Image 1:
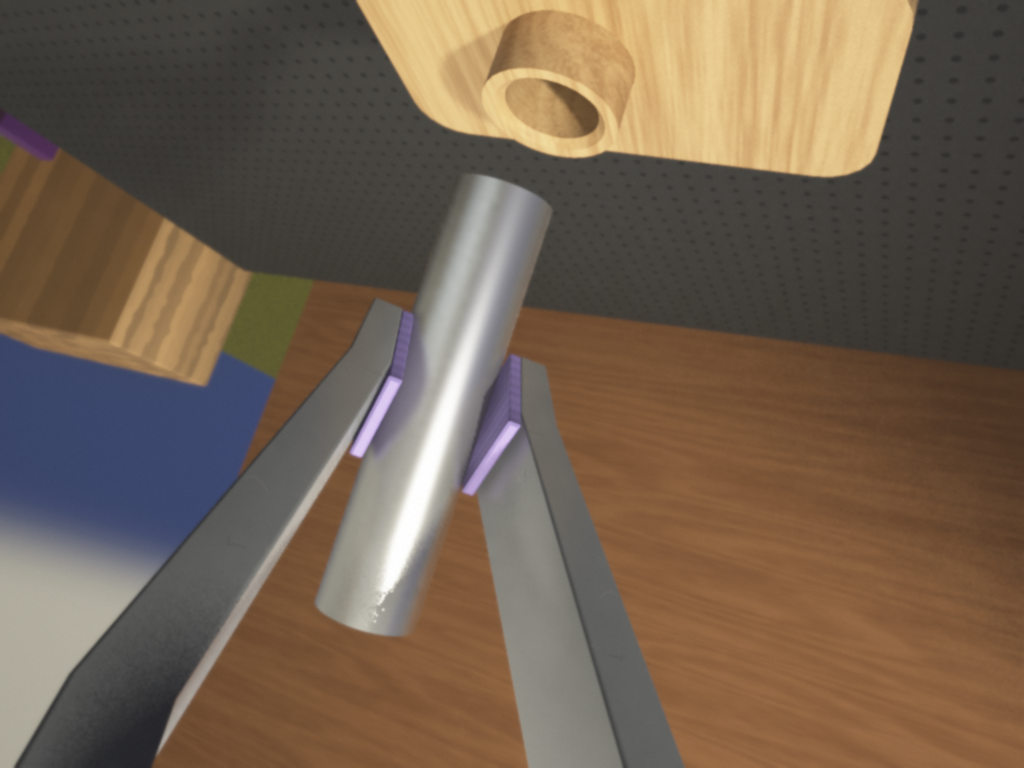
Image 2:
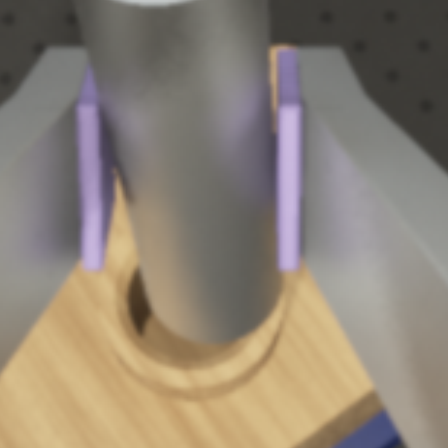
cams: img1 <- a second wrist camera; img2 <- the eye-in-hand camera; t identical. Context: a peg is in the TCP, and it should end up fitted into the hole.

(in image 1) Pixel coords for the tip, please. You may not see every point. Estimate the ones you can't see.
(504,195)
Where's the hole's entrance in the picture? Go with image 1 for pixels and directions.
(549,116)
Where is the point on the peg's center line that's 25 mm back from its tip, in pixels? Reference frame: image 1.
(465,312)
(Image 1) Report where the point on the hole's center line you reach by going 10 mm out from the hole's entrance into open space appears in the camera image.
(535,156)
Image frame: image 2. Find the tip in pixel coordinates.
(214,279)
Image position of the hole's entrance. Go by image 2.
(191,295)
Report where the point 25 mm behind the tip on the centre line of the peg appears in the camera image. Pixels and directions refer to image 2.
(203,203)
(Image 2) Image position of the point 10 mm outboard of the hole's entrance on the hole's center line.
(189,281)
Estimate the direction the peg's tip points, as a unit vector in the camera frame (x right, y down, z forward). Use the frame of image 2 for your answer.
[0.05, 0.51, 0.86]
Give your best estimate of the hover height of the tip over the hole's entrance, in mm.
22 mm
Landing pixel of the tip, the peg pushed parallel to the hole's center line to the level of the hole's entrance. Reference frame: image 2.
(217,309)
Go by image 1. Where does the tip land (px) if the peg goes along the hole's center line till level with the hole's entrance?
(535,102)
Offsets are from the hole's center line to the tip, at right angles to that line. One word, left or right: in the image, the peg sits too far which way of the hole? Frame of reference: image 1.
left
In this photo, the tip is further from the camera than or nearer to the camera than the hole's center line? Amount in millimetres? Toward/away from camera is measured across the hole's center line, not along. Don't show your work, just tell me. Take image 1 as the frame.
nearer, 3 mm
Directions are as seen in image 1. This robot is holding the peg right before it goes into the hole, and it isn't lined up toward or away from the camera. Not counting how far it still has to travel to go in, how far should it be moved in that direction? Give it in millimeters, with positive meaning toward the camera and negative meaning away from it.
-3 mm
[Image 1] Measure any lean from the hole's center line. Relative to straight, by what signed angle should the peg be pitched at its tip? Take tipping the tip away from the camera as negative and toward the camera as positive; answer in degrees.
-12°
